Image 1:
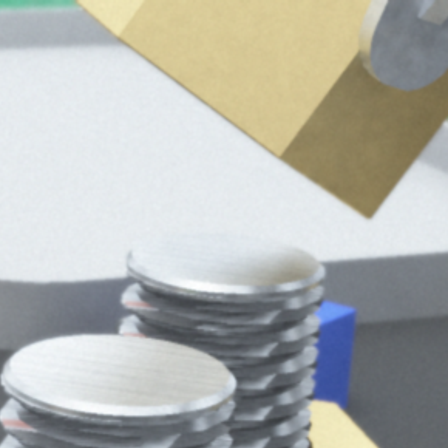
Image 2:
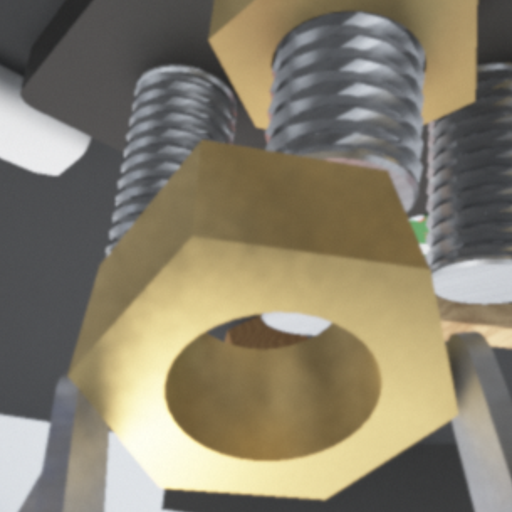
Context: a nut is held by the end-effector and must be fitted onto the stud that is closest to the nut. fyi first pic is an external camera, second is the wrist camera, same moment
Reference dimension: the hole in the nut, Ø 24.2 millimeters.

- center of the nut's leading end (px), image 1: [217, 108]
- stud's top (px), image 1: [225, 258]
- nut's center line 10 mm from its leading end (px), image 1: [269, 38]
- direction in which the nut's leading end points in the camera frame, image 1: [-0.59, 0.79, 0.17]
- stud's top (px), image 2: [338, 199]
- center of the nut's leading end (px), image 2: [265, 285]
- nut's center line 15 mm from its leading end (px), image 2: [270, 362]
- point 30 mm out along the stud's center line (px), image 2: [324, 400]
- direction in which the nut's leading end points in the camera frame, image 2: [-0.04, -0.66, 0.75]
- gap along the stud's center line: 15.4 mm
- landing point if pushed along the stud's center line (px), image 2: [275, 184]
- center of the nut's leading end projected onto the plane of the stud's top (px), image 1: [208, 235]
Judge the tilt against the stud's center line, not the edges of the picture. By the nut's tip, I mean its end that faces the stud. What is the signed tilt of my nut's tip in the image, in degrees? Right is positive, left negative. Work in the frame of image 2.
-7.8°
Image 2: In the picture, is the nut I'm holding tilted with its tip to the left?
Yes
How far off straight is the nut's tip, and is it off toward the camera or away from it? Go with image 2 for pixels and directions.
33.1°, away from the camera
